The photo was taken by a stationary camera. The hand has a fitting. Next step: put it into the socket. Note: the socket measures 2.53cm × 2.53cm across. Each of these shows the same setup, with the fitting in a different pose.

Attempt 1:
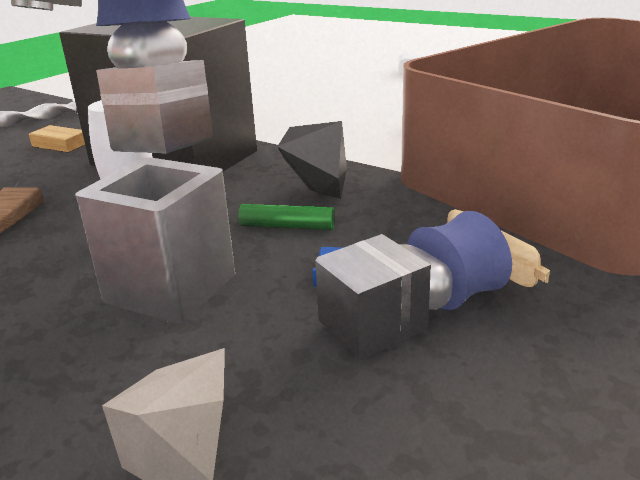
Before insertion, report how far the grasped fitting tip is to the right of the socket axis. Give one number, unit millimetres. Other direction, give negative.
+6.4
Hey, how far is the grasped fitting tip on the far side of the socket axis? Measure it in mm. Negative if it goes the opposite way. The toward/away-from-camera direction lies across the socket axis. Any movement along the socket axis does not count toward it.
+1.4
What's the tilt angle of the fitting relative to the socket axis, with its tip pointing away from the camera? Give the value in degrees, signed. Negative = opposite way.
-10
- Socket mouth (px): (151, 181)

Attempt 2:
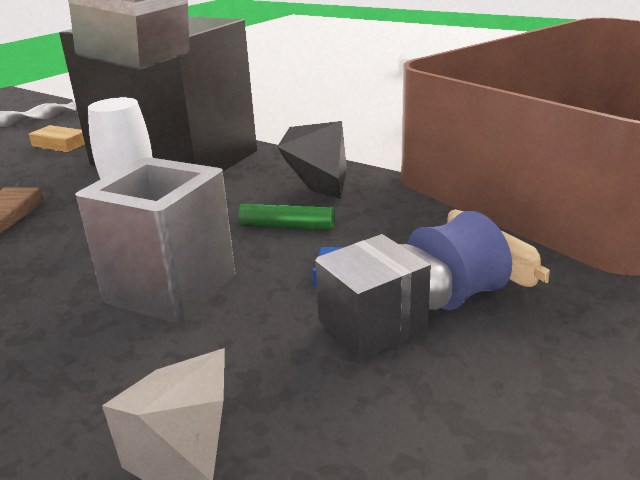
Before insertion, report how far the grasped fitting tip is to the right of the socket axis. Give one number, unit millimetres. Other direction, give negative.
+2.0
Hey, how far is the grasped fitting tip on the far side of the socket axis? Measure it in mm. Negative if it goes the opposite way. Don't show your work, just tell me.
-1.5
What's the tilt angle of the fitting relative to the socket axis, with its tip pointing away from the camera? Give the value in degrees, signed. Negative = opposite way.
+5
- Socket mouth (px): (151, 181)

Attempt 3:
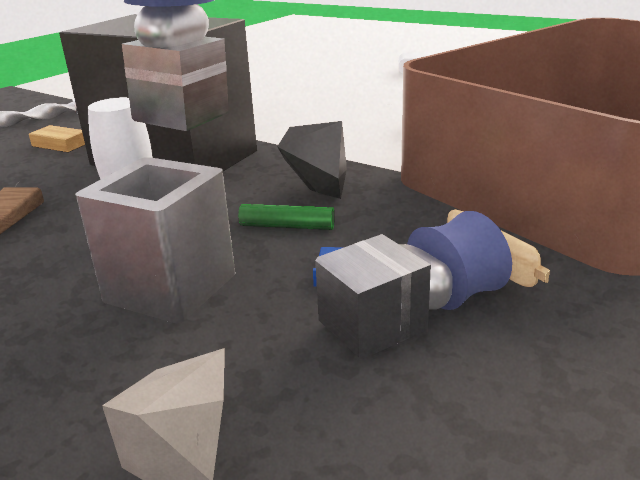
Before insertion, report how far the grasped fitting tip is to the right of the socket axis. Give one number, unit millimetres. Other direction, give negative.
+14.4
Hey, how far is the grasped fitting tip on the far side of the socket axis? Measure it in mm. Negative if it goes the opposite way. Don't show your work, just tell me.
+16.3
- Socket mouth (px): (151, 181)

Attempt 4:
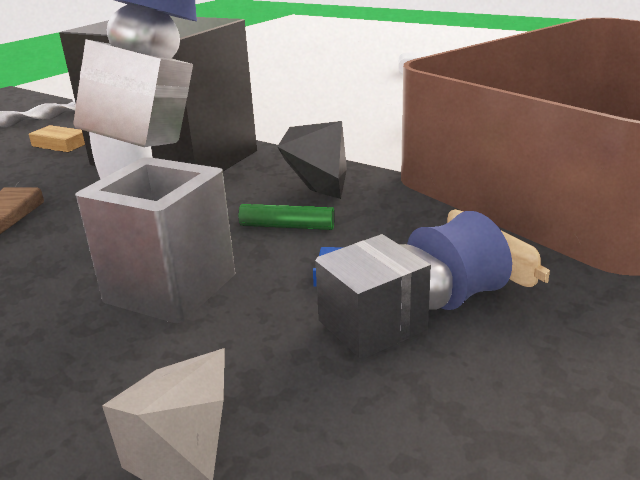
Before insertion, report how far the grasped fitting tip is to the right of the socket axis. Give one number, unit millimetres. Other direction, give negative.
-4.7
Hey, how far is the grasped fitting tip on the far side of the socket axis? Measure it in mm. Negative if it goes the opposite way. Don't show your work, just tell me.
-5.2
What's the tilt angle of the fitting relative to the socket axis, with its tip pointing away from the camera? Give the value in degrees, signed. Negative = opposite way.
-8
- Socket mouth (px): (151, 181)

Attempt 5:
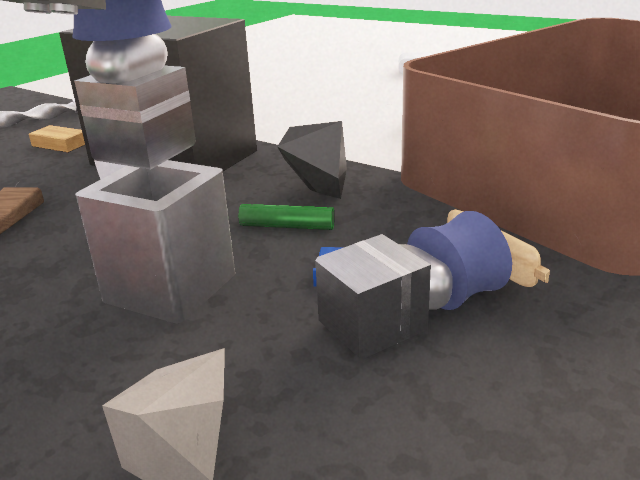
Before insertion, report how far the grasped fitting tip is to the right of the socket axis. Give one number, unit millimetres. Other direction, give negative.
0.0
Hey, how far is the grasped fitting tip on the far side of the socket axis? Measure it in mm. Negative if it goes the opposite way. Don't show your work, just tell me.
0.0
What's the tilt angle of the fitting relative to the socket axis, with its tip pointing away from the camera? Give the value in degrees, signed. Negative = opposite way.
0
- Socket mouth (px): (151, 181)

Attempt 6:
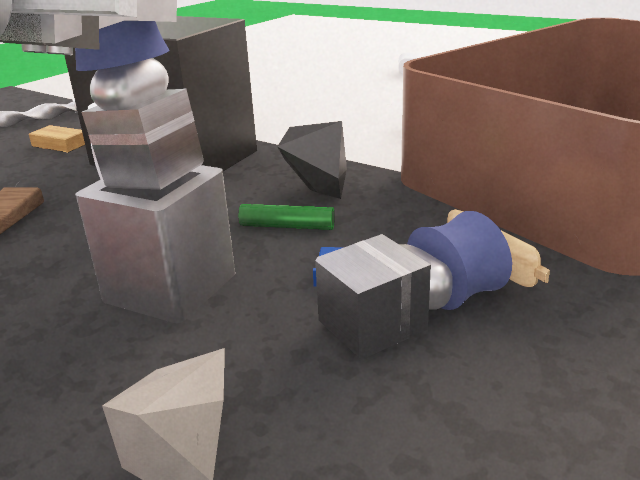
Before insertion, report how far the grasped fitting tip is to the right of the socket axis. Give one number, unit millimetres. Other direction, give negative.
+2.1
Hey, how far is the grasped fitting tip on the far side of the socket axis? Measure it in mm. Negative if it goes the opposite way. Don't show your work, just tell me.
+0.5
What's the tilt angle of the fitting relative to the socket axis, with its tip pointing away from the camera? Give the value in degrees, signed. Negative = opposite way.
-5
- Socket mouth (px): (151, 181)

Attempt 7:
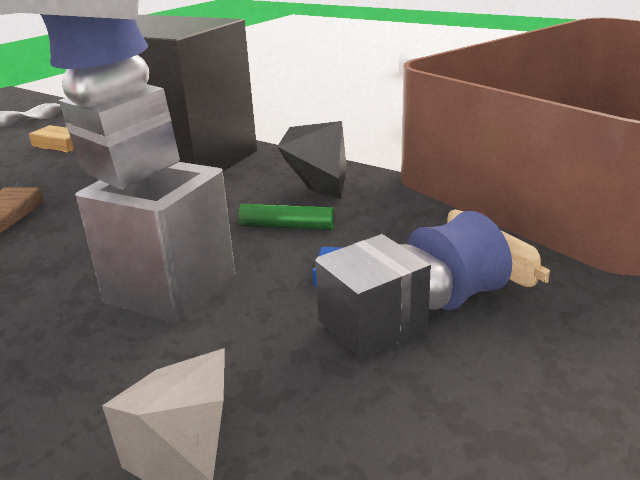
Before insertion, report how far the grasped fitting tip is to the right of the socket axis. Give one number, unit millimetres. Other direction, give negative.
-5.8
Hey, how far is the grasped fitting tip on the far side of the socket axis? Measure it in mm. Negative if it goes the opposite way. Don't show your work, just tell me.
+5.3
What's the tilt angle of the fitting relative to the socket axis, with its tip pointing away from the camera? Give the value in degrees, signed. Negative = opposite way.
+3
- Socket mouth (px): (151, 181)

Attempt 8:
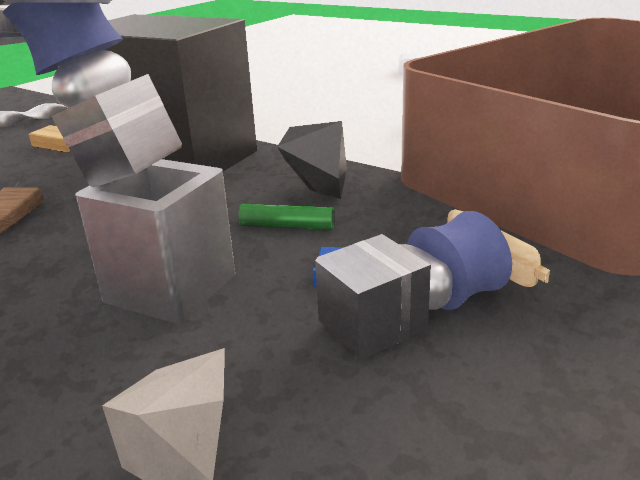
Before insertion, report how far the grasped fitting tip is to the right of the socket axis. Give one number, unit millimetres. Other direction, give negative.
-3.6
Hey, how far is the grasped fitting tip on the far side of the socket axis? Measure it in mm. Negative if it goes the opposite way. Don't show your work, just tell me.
+2.9
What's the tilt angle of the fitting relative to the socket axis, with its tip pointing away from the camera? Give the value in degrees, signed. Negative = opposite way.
-14
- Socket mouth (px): (151, 181)
